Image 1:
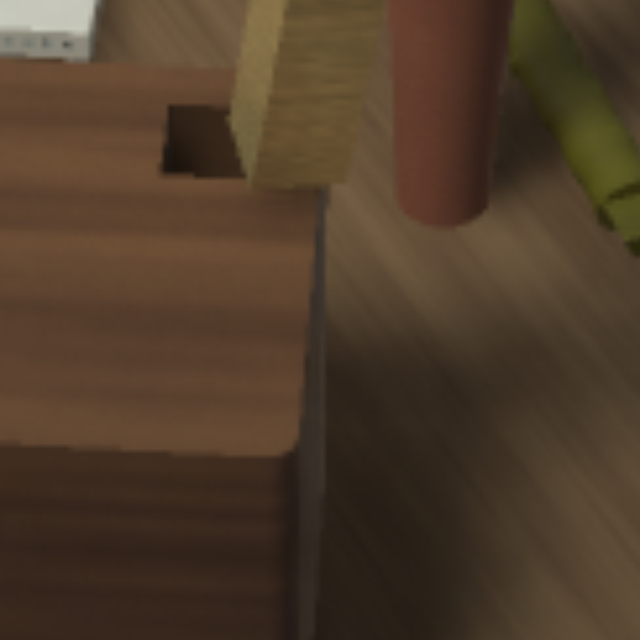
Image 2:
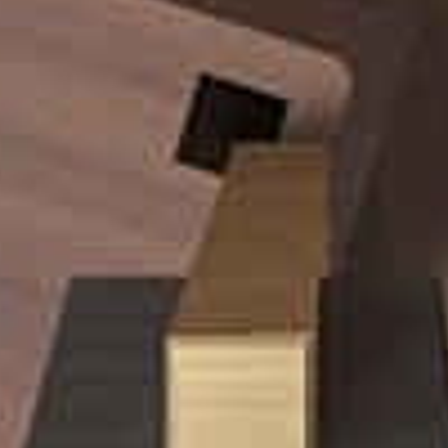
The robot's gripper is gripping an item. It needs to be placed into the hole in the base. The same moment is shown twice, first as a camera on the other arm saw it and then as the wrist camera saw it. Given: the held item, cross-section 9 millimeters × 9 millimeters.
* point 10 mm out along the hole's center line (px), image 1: (213, 62)
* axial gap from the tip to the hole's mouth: 1.9 mm
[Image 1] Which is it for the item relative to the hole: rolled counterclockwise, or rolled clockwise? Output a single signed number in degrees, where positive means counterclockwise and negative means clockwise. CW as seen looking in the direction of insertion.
+17
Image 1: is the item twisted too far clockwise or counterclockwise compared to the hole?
counterclockwise
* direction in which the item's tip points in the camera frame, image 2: [0.00, -0.09, 1.00]
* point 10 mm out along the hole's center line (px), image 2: (209, 144)
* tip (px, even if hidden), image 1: (286, 155)
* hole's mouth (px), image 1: (215, 141)
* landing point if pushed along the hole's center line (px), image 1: (286, 169)
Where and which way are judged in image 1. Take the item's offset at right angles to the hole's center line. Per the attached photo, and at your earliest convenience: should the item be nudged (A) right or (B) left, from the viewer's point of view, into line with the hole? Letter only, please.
B
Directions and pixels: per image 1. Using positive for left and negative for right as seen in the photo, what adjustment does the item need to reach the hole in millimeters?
+6.5 mm
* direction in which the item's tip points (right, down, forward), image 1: [-0.12, 0.70, 0.70]
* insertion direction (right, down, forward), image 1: [0.02, 0.72, 0.69]
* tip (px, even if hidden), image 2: (283, 187)
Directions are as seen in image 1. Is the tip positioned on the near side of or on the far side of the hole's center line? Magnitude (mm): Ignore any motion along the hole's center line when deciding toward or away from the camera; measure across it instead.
near side, 3.9 mm
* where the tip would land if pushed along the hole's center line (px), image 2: (287, 184)
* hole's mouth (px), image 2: (231, 130)
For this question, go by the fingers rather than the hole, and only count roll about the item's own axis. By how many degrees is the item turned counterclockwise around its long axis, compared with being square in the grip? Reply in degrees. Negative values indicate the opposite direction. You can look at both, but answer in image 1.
0
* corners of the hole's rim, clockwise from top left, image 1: (169, 104), (269, 108), (262, 180), (159, 175)
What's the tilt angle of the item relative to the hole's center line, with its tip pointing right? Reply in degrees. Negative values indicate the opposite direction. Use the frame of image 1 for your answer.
-8
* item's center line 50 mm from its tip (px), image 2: (253, 344)
